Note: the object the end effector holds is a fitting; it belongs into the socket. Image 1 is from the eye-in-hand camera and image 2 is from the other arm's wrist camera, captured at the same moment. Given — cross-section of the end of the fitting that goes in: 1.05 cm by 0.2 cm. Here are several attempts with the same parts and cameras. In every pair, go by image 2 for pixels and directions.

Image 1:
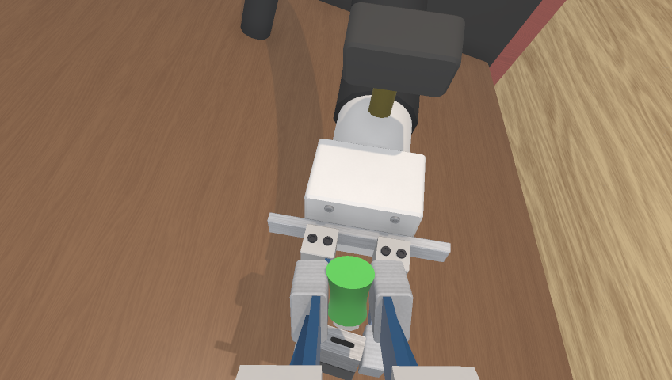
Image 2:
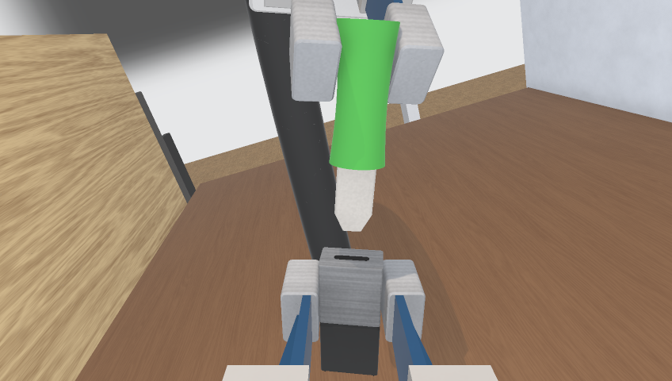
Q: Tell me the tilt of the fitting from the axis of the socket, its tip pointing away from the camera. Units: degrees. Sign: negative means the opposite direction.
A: -1

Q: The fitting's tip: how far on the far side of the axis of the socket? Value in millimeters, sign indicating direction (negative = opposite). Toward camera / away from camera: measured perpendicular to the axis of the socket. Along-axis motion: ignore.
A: -2.5

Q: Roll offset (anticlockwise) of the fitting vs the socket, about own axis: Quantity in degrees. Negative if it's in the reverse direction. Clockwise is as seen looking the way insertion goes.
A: +7

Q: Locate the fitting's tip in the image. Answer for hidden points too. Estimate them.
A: (351, 230)

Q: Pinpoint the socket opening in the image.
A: (351, 257)

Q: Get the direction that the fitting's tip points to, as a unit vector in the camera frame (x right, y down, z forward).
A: [-0.05, 0.93, 0.38]

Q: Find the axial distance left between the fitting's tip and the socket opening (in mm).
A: 10.8

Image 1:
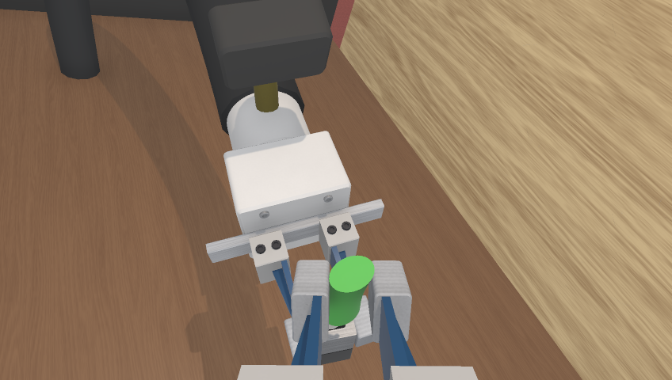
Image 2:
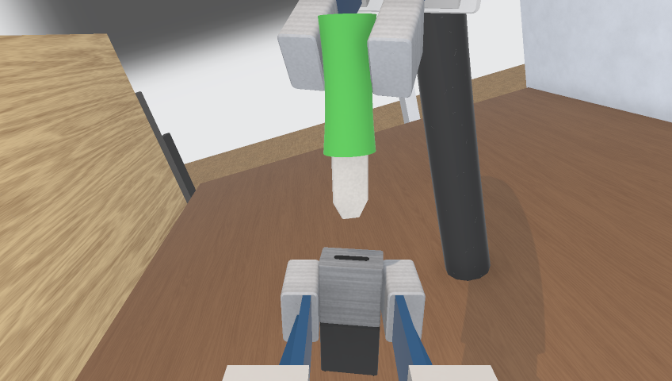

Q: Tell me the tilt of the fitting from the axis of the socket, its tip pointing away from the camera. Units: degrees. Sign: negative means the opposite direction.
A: -3

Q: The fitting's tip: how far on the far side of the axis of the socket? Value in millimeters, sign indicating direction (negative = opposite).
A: +3.2

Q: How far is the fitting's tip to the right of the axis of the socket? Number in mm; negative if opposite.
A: -0.3

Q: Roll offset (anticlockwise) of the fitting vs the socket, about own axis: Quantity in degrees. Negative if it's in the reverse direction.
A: +19

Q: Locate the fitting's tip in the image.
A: (350, 217)

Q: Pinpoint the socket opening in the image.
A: (351, 257)

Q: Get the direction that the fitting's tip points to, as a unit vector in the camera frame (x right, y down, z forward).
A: [0.03, 0.94, 0.34]

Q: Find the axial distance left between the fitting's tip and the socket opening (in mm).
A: 12.0

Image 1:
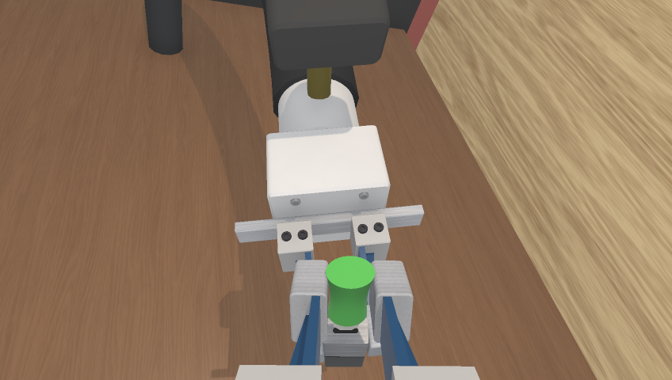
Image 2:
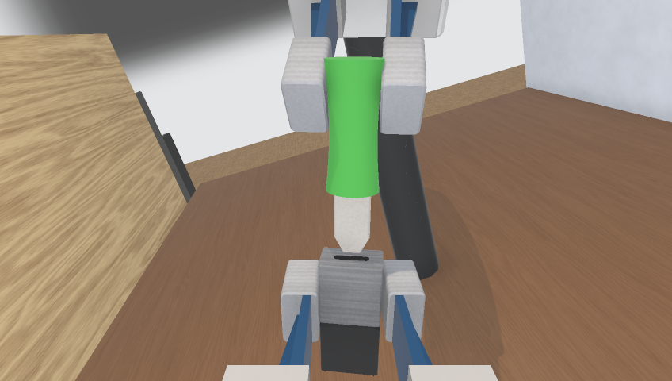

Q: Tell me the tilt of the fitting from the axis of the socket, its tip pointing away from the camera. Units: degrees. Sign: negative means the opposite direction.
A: 0

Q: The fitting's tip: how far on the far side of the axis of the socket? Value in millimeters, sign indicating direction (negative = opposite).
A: 0.0

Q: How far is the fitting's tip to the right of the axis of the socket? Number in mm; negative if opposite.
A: 0.0

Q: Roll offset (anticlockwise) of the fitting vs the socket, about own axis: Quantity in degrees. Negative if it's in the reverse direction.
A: 0

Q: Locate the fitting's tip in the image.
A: (351, 251)

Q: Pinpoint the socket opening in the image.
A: (351, 257)

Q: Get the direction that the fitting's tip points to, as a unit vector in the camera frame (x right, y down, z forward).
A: [0.00, 0.92, 0.39]

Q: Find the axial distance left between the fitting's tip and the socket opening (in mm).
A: 2.2

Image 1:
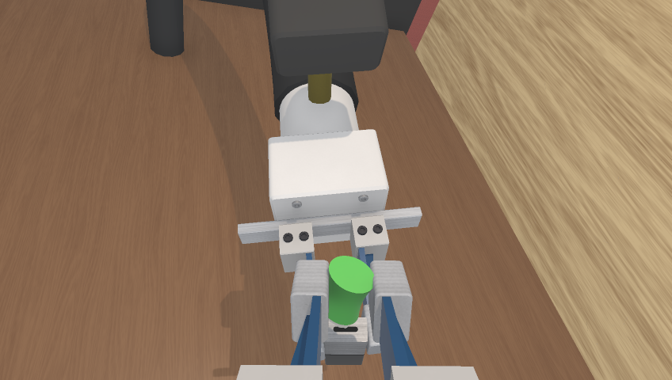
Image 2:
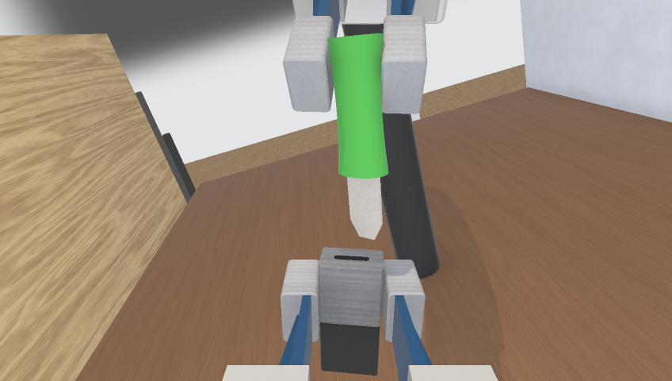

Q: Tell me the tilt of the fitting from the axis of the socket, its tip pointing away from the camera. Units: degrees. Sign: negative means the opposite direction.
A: -3

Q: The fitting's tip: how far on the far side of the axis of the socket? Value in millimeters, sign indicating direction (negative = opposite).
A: -0.3

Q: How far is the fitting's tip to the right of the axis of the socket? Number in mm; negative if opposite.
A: +4.5

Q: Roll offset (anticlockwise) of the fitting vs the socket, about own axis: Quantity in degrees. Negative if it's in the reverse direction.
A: -28

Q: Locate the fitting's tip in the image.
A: (367, 237)

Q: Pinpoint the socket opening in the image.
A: (351, 257)

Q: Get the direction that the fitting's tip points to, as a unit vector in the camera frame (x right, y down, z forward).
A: [0.09, 0.94, 0.33]

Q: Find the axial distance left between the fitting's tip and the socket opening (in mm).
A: 7.4

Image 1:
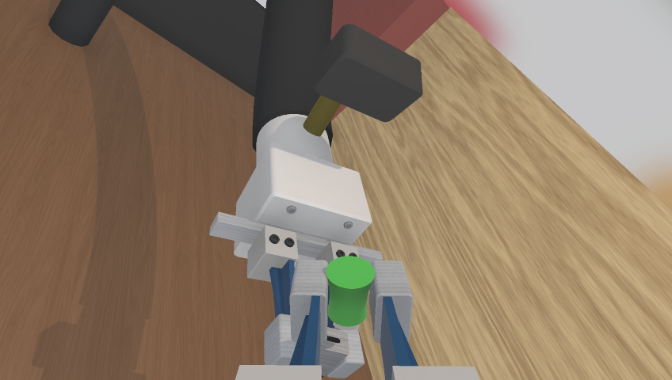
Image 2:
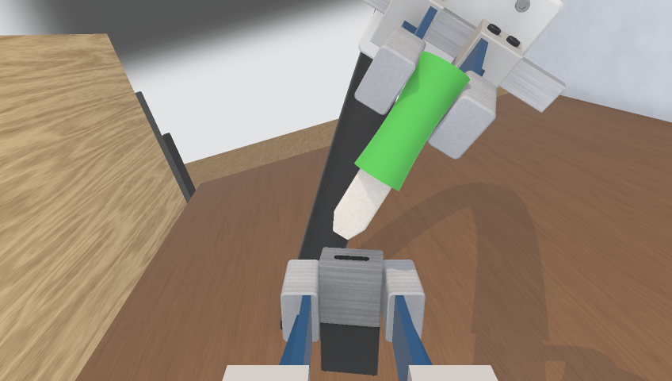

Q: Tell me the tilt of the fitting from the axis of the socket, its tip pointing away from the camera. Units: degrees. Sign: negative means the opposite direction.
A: -12

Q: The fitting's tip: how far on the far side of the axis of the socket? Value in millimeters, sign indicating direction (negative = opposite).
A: -0.6

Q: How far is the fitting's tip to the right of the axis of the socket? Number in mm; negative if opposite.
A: -3.3

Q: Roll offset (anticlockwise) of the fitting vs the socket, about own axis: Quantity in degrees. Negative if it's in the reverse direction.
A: -3

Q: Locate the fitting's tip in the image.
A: (340, 234)

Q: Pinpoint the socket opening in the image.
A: (351, 257)

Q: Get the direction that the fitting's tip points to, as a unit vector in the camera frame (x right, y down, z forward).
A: [-0.51, 0.84, 0.17]

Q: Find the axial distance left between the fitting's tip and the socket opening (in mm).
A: 8.2

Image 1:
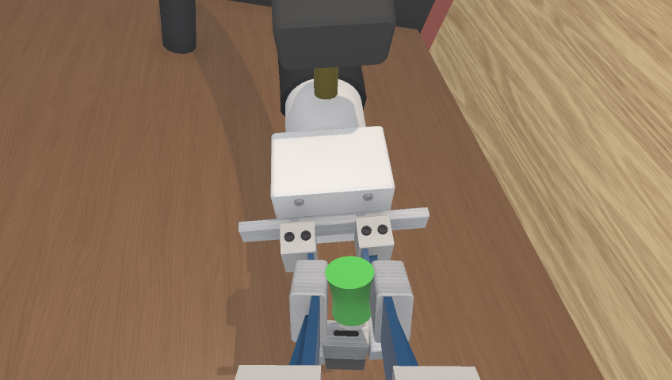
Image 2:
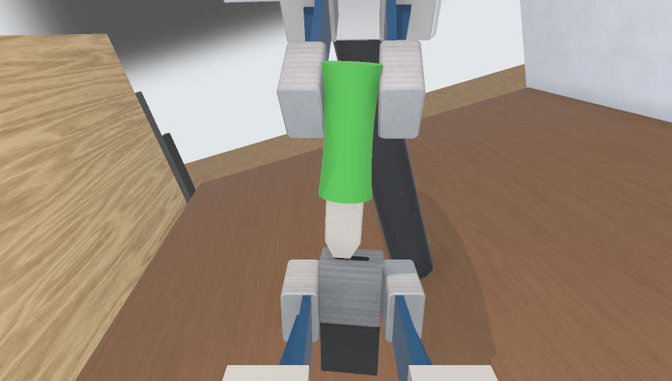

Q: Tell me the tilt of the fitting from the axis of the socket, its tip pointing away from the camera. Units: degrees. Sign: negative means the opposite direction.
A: 0

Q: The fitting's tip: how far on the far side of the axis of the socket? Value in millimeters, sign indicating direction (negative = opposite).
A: -1.5

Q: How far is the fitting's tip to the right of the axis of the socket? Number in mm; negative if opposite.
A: -2.9

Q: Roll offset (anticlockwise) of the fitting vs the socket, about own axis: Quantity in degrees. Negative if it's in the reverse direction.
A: +2

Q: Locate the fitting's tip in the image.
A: (341, 257)

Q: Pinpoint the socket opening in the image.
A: (351, 257)

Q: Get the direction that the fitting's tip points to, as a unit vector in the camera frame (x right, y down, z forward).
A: [-0.04, 0.92, 0.39]

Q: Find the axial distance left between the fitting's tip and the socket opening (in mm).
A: 1.3
